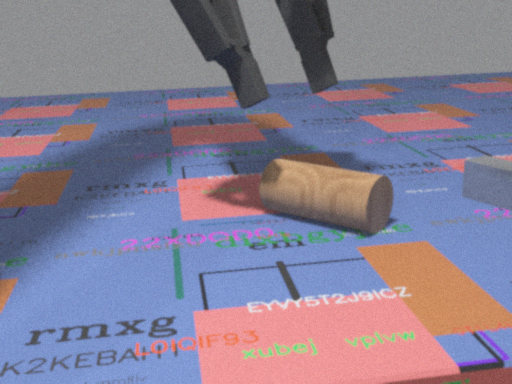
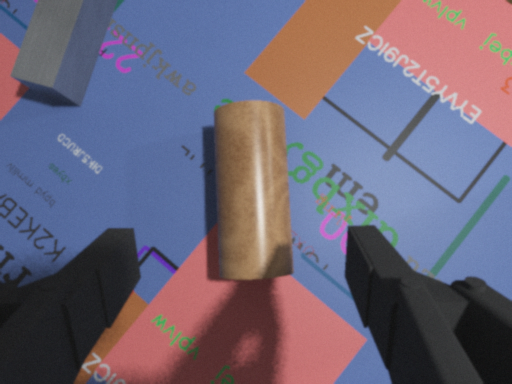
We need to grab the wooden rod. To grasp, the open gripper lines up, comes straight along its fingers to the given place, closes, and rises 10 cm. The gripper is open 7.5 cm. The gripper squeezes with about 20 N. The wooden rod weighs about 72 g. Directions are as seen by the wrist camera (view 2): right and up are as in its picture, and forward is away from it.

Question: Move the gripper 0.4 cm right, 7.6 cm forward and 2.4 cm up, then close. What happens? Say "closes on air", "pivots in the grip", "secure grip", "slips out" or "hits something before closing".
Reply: secure grip
